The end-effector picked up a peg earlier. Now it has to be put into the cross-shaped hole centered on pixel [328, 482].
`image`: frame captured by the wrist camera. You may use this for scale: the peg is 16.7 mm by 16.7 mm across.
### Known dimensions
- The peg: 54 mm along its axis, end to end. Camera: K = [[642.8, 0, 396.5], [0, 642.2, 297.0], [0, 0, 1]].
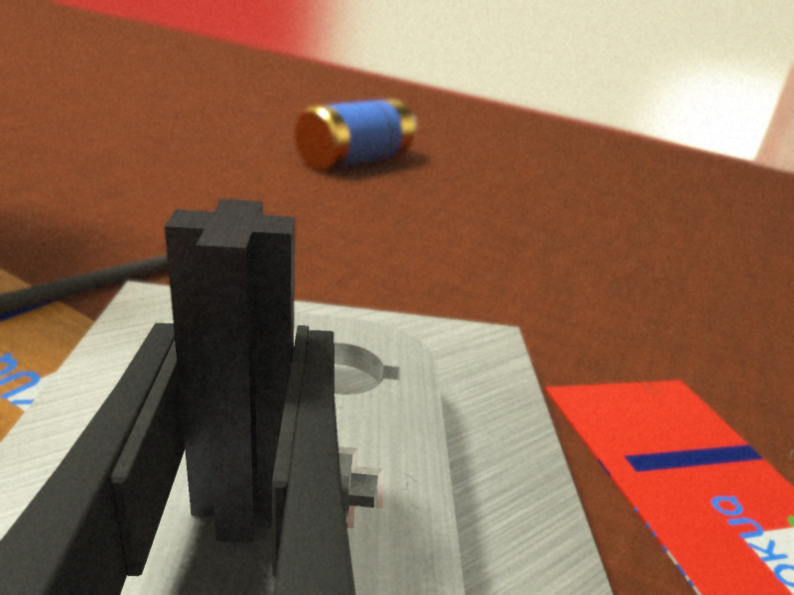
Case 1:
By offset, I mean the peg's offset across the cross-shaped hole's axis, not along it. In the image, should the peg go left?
No

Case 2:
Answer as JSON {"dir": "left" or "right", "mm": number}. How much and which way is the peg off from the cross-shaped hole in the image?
{"dir": "left", "mm": 15.2}

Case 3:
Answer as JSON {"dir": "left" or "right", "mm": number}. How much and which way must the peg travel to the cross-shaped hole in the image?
{"dir": "right", "mm": 15.2}

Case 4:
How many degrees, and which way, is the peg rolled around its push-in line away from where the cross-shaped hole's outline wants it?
2° counterclockwise.

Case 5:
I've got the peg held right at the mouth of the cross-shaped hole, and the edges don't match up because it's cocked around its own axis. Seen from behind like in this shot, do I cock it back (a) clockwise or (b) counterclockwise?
a

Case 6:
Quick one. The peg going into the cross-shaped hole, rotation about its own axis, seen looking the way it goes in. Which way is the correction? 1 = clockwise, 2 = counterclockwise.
1

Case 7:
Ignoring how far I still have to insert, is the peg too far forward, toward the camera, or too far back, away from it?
It's too far forward.

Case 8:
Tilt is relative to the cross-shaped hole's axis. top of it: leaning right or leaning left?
left

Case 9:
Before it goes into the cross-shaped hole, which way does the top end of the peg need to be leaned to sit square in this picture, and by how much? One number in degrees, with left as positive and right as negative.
-3°
